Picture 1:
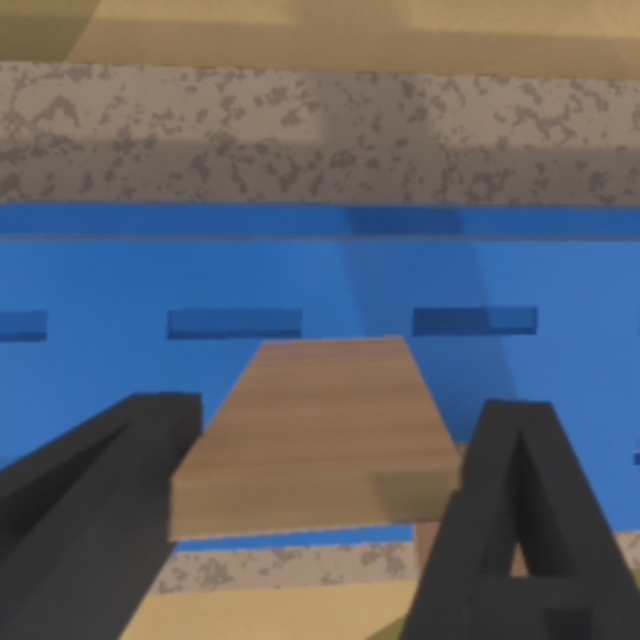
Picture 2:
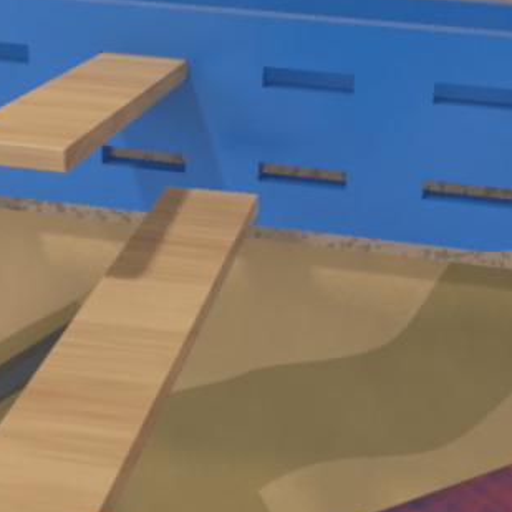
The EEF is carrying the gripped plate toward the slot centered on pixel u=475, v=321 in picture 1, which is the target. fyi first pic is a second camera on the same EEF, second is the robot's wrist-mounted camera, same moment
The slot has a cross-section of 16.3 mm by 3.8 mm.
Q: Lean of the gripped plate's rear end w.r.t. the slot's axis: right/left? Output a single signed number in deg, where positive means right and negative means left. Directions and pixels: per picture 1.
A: 1

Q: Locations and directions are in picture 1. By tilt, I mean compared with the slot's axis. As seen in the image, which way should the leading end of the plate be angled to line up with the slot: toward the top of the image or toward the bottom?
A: top

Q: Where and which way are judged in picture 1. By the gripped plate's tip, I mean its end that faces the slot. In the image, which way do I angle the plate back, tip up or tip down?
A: Tip up

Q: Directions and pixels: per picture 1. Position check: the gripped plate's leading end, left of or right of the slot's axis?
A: Left

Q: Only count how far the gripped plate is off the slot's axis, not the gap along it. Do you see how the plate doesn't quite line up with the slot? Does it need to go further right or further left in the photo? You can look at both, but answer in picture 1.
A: It needs to go further right.

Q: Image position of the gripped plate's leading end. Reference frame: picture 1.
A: x=333, y=352

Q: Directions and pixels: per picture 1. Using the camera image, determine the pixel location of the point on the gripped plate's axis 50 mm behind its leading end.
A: x=328, y=403

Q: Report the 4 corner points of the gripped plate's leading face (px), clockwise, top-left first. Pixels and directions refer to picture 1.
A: x=263, y=341, x=402, y=335, x=402, y=363, x=262, y=369

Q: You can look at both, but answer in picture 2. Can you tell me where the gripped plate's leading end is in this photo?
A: x=212, y=198

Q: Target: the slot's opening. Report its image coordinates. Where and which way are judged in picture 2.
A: x=143, y=159

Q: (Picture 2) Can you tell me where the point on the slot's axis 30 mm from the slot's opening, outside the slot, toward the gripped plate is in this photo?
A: x=85, y=212

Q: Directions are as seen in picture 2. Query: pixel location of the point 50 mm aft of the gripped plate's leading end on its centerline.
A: x=110, y=370

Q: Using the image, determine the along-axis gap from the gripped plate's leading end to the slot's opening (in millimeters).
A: 17.5 mm

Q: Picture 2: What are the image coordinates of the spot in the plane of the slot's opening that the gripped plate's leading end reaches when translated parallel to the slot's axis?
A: x=235, y=168

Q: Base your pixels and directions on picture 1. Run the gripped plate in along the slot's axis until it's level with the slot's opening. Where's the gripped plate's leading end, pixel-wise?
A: x=336, y=324

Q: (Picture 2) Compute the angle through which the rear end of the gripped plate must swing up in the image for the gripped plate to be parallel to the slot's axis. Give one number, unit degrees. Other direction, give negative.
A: 7
